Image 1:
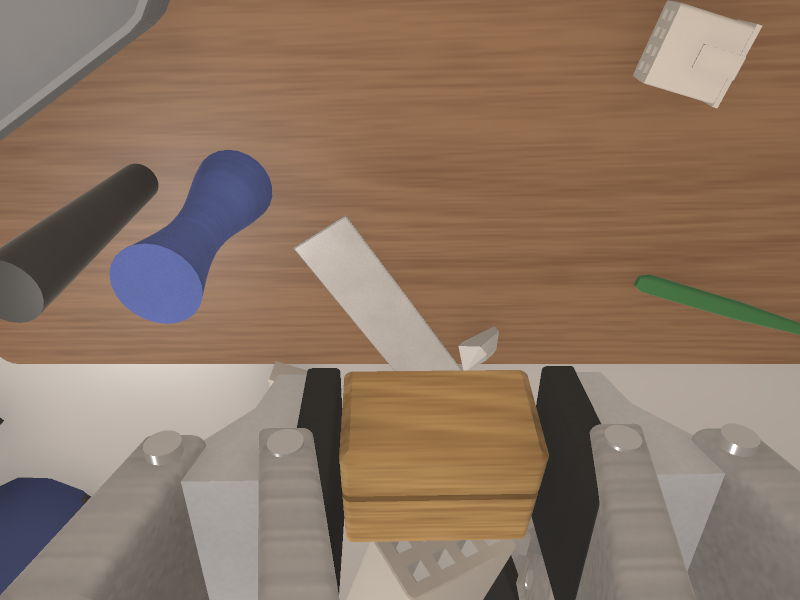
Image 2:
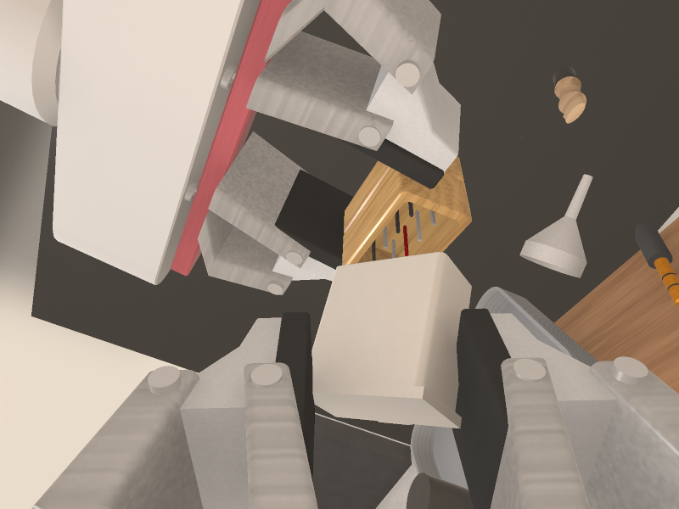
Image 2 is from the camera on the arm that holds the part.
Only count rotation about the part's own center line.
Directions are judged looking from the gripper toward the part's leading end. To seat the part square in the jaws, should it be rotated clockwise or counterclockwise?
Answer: clockwise
